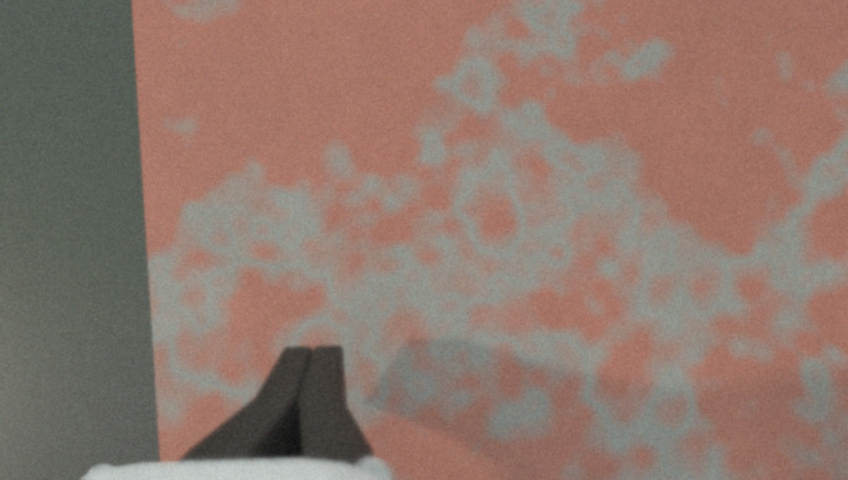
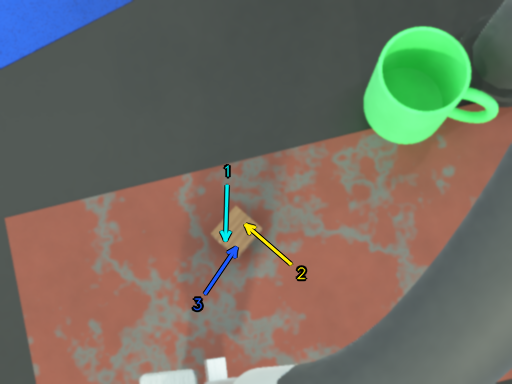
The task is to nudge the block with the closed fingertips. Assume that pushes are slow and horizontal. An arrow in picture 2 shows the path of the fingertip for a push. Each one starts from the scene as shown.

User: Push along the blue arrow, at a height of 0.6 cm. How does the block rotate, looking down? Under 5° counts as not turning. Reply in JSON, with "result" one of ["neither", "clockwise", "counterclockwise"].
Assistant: {"result": "counterclockwise"}

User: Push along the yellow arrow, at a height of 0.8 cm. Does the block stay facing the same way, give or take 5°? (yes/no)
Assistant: no

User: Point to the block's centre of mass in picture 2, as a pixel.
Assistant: (236, 232)
